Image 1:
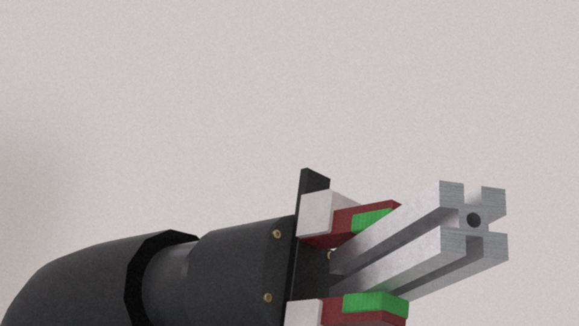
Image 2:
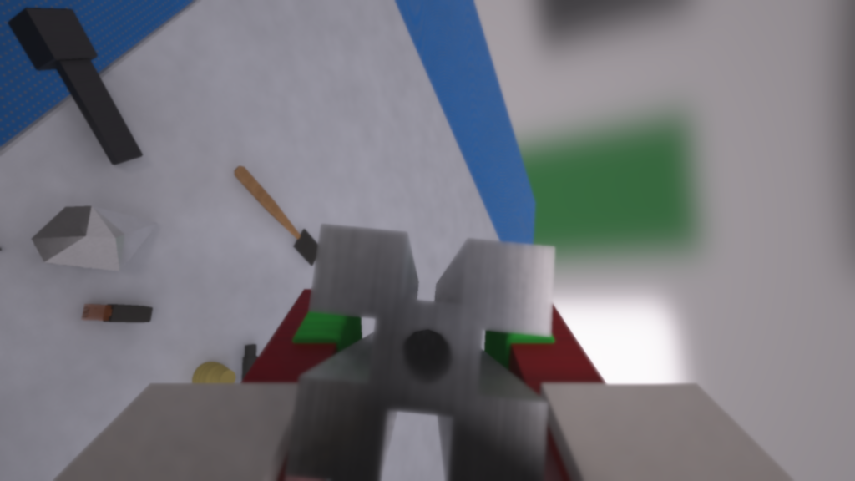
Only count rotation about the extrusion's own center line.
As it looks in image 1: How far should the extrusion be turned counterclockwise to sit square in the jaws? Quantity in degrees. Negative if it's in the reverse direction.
-6

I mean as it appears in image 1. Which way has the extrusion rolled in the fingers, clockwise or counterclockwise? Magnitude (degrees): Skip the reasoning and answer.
6° counterclockwise

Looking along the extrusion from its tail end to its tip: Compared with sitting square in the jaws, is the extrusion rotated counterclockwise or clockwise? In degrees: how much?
6° clockwise
